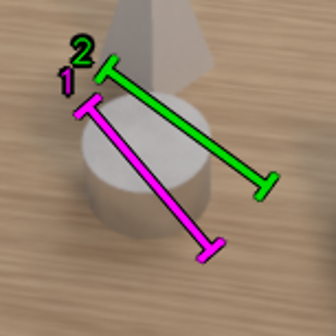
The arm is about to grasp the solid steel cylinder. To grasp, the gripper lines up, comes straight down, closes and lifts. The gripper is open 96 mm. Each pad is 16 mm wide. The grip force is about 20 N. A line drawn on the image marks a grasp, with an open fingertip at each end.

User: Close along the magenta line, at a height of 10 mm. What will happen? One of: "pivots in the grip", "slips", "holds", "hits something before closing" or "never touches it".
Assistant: holds
